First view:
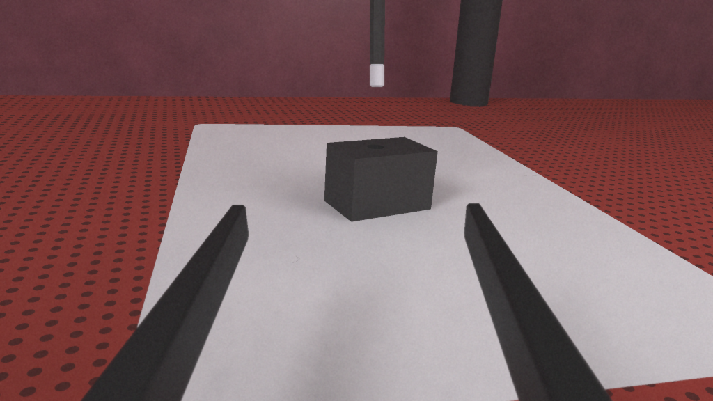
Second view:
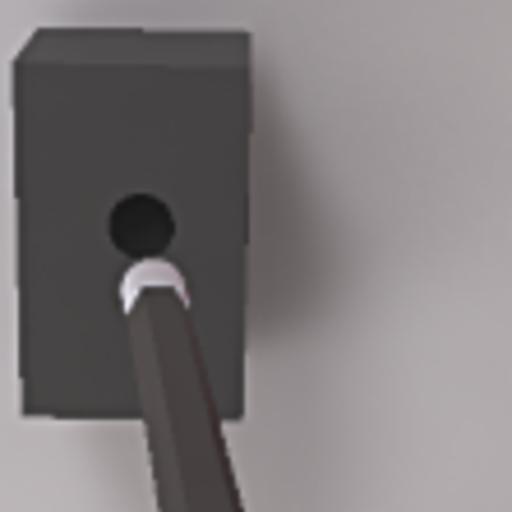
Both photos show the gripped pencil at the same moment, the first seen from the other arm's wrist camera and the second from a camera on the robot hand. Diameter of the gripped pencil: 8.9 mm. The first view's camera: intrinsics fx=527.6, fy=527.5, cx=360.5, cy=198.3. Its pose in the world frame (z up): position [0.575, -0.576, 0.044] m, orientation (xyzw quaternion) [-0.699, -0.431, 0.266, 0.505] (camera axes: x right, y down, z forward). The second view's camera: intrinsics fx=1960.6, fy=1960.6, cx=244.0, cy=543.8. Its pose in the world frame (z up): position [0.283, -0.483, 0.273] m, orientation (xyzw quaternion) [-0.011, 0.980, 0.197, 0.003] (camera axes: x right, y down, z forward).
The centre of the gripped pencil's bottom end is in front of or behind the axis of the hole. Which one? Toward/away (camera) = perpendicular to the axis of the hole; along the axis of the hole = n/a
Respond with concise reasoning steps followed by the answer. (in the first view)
The first view: leading end at (376, 86), hole at (375, 146)
The second view: leading end at (153, 287), hole at (141, 226)
Let g be the gap along the axis, d the offset away from the first view's camera, and s the offset to the right in the first view
s ≈ -2.0 mm
In the first view it looks 36.3 mm out along the axis: 0.97 g + 0.25 d = 36.3
In the second view it looks 3.8 mm across the axis (right is positive): 0.95 d - 0.3 s = 3.8
Solving: g = 36.6 mm, d = 3.4 mm
So: Behind
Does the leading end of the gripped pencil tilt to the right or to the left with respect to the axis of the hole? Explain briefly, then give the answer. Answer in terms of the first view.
Leading end at (376, 86)
30 mm back along its center line: (377, 35)
If it were straight, that would be at (380, 35)
The difference has a component of 3.4 px to the left
At about 1.69 px/mm, that's 3.4 / 1.69 = 2.0 mm
Its tail end leans asin(2.0 / 30) = 4° that way, so its leading end points to the right
So: Right
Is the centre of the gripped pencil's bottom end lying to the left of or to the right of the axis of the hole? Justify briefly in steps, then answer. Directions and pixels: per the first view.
Leading end at (376, 86), hole at (375, 146)
Gap along the axis ≈ 36.6 mm
Pushed straight in, it lands at (372, 145)
Its miss has a component of 3.1 px to the left
Scale that way ≈ 1.59 px/mm
Offset = 3.1 / 1.59 = 1.9 mm
So: Left
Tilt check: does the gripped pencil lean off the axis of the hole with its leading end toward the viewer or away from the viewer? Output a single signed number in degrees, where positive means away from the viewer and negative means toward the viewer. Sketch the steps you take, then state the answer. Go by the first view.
If it were straight, the gripped pencil would be seen about 82° from end-on
It's seen about 87° from end-on
Its tail end leans 87 - 82 = 5° away from the viewer, so its leading end points toward the viewer
So: -5
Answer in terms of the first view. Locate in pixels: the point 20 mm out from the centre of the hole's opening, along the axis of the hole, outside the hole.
(378, 115)
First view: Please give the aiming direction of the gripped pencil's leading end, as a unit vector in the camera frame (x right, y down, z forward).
[0.00, 0.96, 0.26]
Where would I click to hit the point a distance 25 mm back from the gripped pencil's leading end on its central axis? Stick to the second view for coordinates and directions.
(163, 336)
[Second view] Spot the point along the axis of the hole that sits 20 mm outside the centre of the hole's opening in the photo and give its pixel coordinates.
(133, 257)
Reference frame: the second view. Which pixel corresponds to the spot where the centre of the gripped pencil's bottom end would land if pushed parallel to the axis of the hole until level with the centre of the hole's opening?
(165, 227)
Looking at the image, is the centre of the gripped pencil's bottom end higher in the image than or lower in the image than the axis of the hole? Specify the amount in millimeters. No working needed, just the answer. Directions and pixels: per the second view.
0.2 mm lower
